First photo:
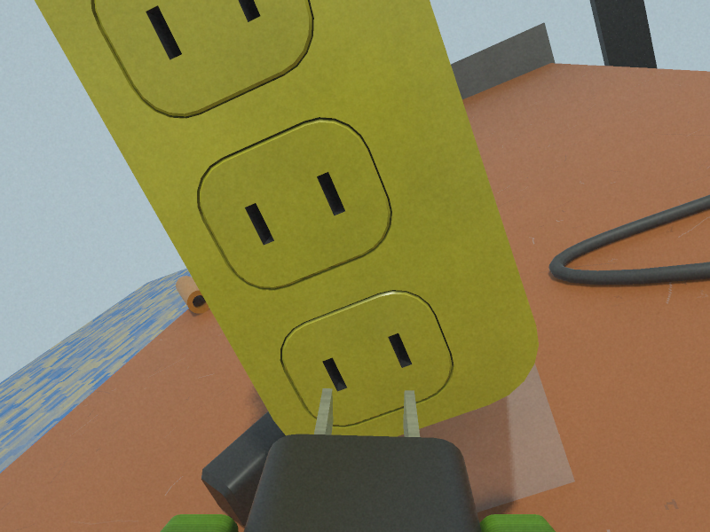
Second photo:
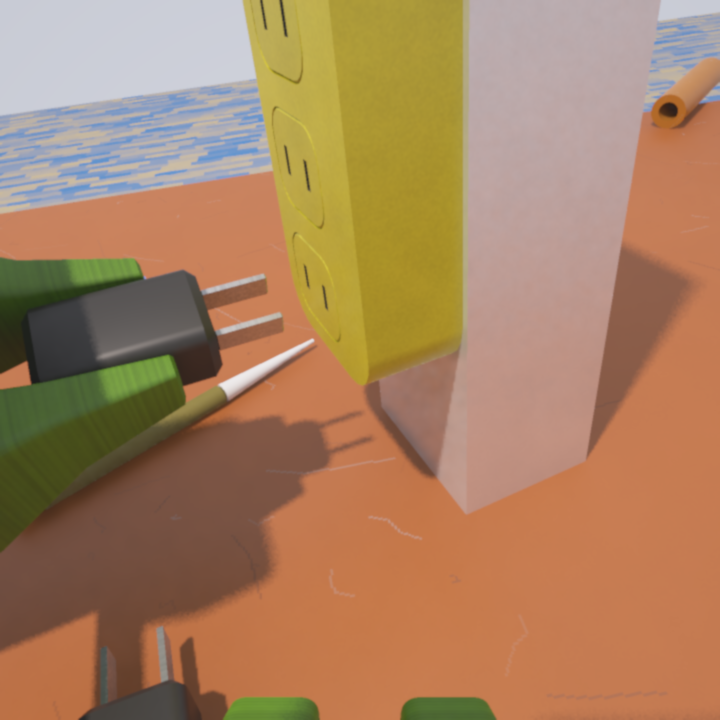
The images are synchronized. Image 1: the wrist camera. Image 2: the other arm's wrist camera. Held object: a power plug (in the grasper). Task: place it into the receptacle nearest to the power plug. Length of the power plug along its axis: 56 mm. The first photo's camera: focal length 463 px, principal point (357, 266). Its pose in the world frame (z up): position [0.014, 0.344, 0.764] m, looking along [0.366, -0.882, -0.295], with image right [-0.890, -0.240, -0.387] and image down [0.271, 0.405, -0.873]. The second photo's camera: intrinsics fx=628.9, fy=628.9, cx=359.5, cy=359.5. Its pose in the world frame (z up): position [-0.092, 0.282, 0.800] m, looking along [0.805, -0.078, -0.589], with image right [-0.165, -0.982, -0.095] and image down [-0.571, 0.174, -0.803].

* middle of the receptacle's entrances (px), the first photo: (367, 362)
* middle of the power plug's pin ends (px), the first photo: (368, 405)
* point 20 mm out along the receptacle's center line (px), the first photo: (370, 437)
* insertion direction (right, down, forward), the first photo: [0.00, -0.32, 0.95]
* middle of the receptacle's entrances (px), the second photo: (315, 286)
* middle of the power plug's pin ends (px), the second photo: (274, 302)
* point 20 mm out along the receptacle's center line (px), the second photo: (239, 310)
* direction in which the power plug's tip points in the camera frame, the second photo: [0.92, -0.29, 0.25]
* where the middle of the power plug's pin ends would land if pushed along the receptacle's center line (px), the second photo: (315, 289)
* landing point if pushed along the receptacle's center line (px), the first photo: (366, 368)
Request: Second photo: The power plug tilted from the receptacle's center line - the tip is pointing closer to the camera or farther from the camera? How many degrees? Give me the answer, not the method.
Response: closer, 2°
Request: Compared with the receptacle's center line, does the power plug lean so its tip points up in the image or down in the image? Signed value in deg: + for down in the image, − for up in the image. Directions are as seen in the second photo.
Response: 1
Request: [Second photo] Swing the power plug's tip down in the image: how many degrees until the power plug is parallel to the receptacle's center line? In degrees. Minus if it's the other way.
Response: -1
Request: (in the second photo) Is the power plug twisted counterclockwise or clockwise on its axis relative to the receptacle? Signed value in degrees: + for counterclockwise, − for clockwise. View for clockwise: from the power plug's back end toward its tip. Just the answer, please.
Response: -23
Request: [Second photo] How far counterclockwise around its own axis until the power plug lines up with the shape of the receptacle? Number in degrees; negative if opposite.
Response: 23
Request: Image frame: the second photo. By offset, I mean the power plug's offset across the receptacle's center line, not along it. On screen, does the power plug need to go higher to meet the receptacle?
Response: Yes
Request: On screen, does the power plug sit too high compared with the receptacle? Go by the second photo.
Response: No
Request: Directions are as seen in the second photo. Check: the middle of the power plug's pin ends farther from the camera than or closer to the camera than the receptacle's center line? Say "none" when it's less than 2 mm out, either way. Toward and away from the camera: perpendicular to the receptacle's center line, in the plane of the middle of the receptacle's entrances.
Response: none
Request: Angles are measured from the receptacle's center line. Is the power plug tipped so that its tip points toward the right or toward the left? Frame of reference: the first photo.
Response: Its tip points toward the right.
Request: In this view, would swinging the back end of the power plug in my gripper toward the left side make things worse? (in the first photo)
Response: Yes
